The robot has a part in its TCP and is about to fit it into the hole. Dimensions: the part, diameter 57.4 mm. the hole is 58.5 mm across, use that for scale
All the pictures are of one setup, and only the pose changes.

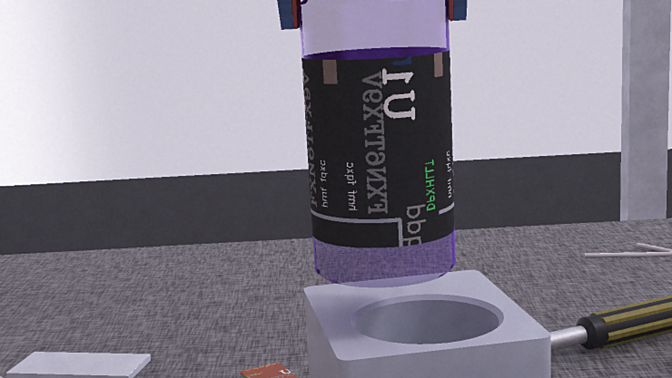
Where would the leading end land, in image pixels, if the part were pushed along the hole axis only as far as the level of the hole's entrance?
(387, 316)

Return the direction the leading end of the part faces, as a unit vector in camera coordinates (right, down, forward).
[0.05, 0.97, 0.24]

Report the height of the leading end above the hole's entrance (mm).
20.6

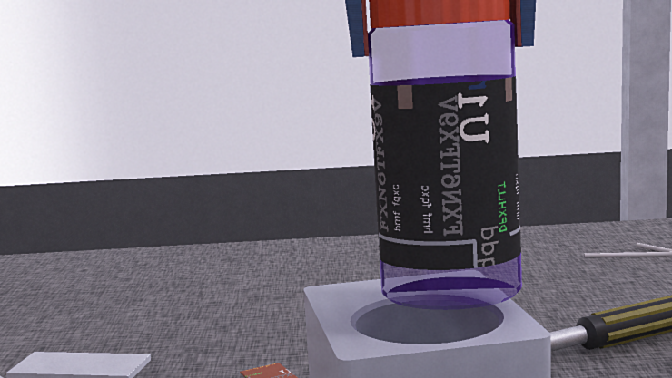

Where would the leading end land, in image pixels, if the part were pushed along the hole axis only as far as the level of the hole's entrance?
(451, 311)

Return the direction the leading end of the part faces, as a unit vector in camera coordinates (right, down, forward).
[0.06, 0.98, 0.19]

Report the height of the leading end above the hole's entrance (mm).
8.3

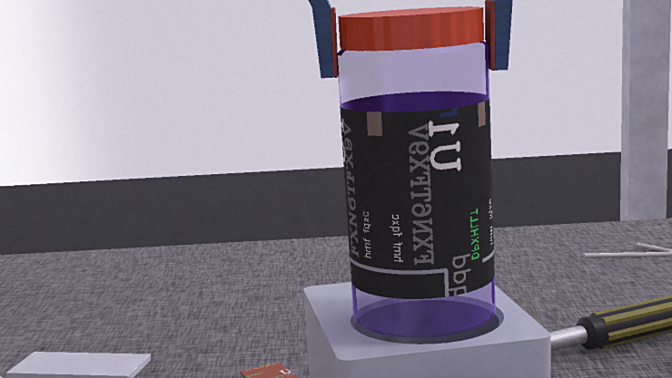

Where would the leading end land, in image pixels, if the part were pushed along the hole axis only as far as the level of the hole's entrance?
(424, 319)

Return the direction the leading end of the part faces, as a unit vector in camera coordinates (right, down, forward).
[0.06, 0.97, 0.25]

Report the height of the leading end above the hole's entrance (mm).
2.0

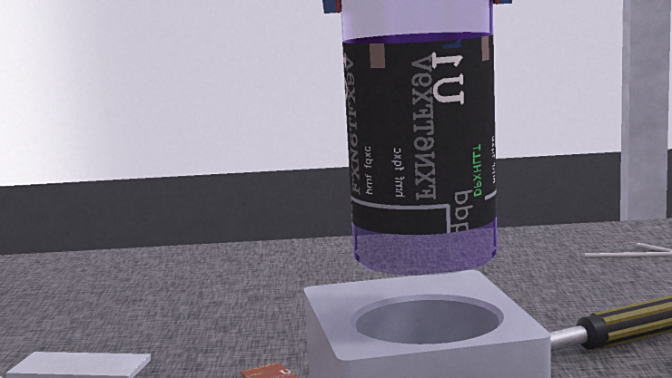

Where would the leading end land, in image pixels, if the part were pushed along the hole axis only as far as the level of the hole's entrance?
(427, 317)

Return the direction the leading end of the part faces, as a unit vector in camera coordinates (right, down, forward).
[0.05, 0.97, 0.24]

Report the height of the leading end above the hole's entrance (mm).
25.9

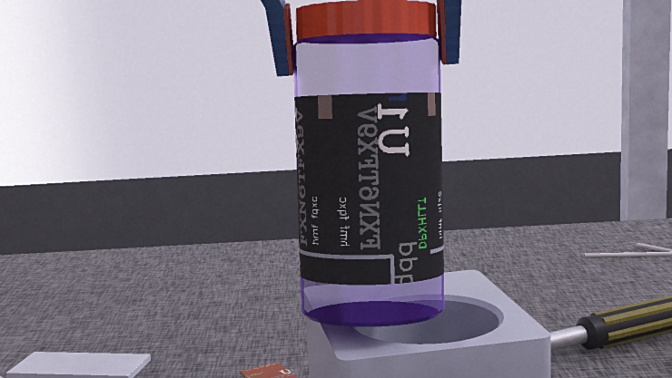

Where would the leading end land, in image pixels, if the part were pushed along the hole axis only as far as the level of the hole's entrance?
(373, 325)

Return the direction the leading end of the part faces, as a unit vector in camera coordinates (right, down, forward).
[0.03, 0.99, 0.11]

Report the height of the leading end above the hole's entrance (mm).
5.1

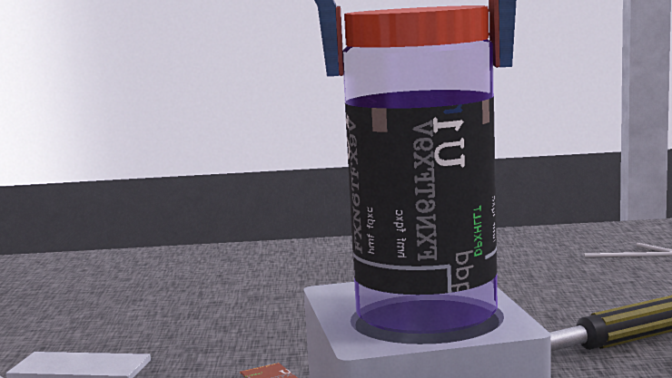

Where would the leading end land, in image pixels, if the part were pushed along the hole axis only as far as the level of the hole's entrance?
(426, 317)

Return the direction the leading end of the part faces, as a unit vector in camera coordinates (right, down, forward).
[0.05, 0.97, 0.24]

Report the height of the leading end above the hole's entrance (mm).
2.6

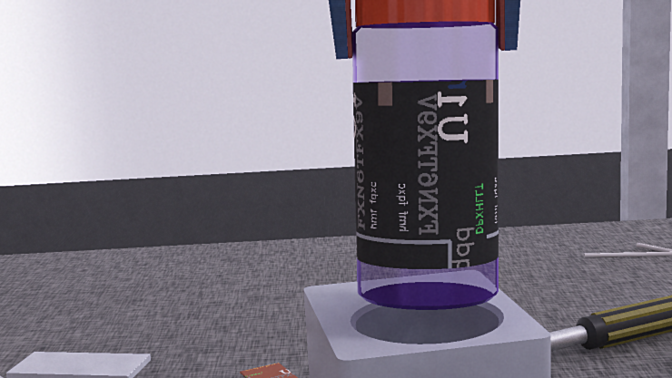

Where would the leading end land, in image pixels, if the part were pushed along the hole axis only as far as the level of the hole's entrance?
(428, 314)

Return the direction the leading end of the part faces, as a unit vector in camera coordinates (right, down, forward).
[0.02, 0.99, 0.15]

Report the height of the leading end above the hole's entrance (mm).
8.5

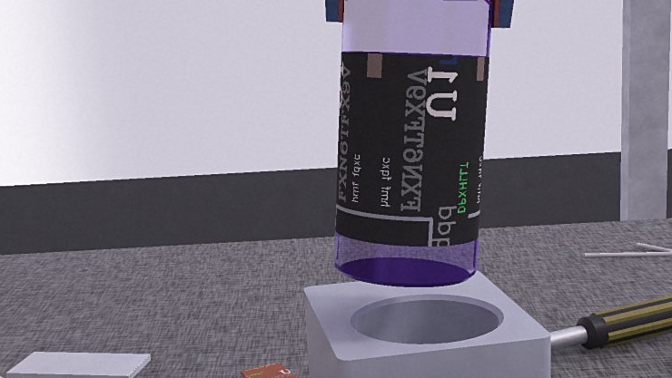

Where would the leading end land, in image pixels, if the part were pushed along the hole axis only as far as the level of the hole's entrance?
(406, 317)

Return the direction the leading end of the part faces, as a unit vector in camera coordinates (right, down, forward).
[-0.04, 0.98, 0.19]

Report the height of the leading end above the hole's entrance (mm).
19.7
